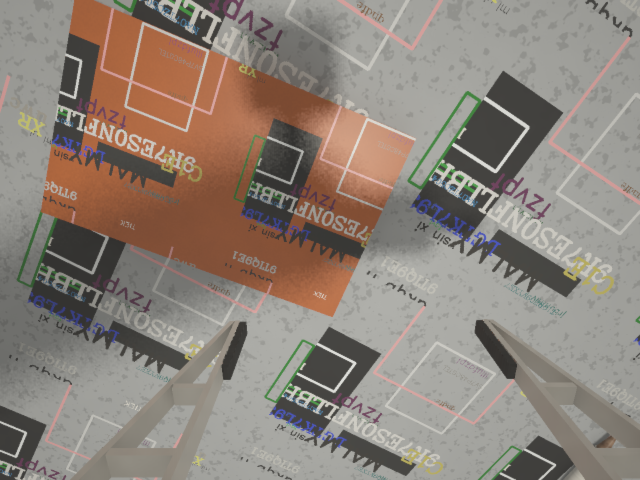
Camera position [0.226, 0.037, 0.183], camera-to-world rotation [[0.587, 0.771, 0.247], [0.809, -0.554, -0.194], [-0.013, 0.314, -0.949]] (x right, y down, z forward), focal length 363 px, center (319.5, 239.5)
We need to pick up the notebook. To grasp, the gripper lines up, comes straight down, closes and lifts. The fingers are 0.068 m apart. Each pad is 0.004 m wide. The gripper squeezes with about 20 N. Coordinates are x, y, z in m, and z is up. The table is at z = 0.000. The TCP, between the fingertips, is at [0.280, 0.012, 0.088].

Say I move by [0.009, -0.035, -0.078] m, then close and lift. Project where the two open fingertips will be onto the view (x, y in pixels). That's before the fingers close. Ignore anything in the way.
[237, 292] and [365, 291]

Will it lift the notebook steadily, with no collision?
No

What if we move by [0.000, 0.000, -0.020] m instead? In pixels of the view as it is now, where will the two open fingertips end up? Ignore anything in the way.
[258, 296] and [452, 295]

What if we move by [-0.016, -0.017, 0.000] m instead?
[170, 318] and [398, 316]
